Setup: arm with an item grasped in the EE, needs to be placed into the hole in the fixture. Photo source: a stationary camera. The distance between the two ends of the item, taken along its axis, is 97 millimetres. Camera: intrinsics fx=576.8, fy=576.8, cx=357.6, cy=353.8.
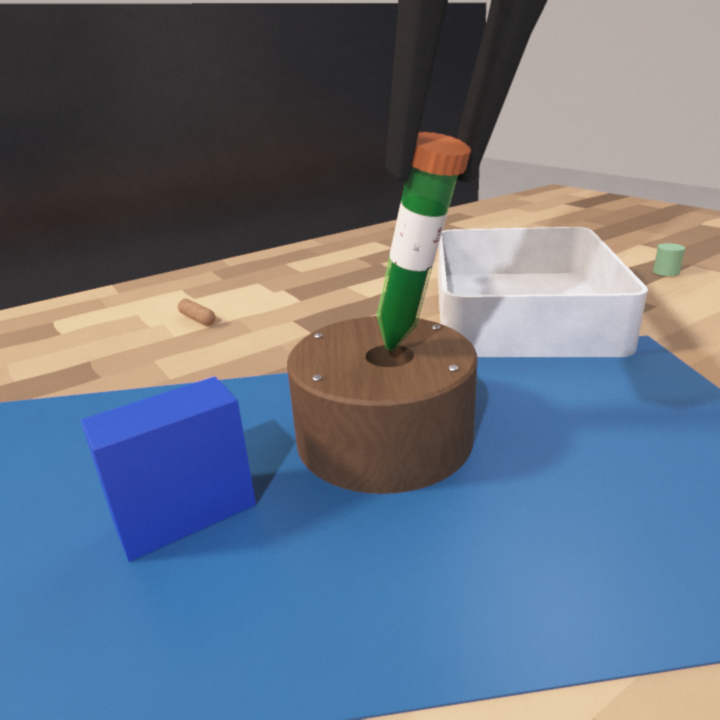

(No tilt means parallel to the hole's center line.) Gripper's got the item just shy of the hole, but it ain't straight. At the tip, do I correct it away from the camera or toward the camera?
Toward
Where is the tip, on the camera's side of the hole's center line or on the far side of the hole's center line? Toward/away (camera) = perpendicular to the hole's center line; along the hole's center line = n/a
far side
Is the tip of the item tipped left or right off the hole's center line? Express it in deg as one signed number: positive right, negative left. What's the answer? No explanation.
-12.2
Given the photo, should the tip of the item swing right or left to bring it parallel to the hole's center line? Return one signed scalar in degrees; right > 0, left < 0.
12.2
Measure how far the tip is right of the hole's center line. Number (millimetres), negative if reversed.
0.5
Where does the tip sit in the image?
(390, 347)
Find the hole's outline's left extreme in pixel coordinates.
(365, 356)
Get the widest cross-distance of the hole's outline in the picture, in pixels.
49 px
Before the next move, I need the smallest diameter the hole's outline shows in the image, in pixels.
22 px
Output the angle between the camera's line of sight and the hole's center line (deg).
62.6°
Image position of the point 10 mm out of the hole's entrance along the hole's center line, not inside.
(389, 336)
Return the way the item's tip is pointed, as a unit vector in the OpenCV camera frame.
[-0.15, 0.78, 0.61]
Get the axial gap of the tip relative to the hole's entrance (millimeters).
0.8 mm
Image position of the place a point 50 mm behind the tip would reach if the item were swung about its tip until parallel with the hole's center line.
(387, 245)
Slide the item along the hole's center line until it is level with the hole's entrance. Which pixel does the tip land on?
(390, 349)
